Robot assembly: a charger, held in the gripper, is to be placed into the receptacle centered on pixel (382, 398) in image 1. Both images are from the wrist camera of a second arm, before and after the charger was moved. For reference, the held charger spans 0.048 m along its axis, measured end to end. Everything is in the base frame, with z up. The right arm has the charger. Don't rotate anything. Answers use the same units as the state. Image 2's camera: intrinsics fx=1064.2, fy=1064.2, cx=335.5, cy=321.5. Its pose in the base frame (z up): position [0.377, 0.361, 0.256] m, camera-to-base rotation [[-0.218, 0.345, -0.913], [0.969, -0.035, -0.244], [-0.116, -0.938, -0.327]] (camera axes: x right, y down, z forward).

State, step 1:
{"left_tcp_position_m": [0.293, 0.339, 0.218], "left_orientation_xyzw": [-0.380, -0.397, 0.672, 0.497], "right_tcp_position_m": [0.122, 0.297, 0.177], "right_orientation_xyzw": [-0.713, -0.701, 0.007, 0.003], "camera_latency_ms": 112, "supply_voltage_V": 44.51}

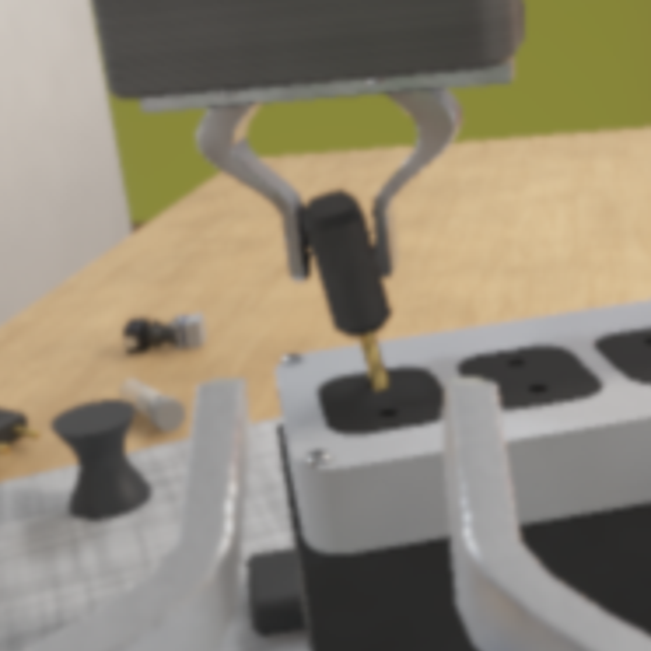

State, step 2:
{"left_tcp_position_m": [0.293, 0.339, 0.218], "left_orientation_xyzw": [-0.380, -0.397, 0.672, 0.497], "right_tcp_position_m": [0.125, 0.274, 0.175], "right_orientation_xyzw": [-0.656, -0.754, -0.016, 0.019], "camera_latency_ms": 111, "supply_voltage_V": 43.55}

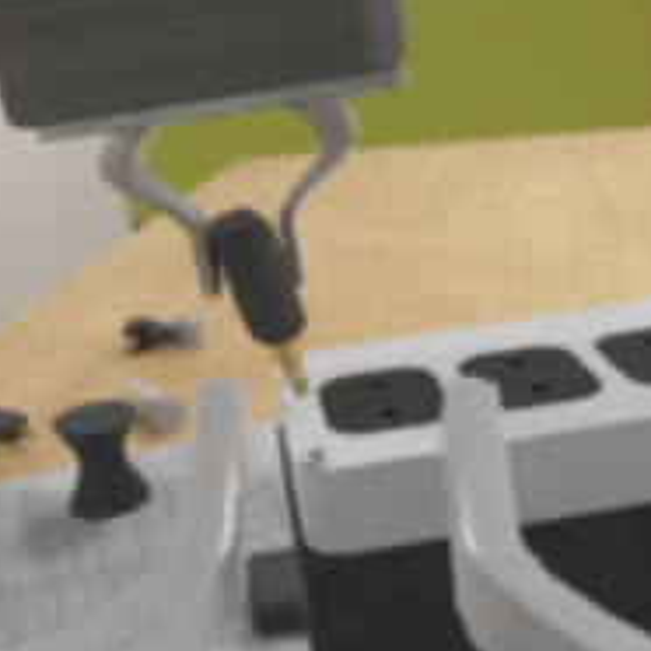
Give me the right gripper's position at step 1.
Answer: [0.122, 0.297, 0.177]

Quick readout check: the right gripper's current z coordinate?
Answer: 0.175 m
